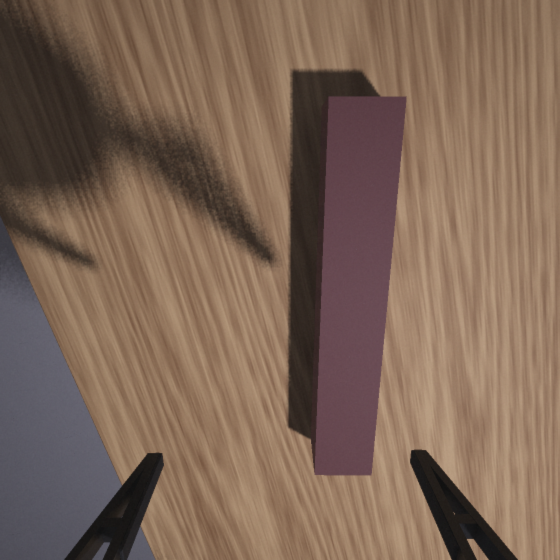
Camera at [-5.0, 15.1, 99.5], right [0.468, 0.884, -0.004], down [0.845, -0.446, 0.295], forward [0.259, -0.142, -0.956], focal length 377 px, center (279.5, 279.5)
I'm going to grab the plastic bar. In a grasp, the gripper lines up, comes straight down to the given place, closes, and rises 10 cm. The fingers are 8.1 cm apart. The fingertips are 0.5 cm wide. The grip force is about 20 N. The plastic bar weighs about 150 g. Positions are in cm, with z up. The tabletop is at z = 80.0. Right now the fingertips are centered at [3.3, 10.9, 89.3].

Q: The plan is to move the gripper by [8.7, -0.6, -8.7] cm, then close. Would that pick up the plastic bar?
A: No.

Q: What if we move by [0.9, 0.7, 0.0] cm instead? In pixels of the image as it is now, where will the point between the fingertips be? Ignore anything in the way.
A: [319, 469]

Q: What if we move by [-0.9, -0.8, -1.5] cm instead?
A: [255, 415]

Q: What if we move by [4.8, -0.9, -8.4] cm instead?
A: [308, 414]
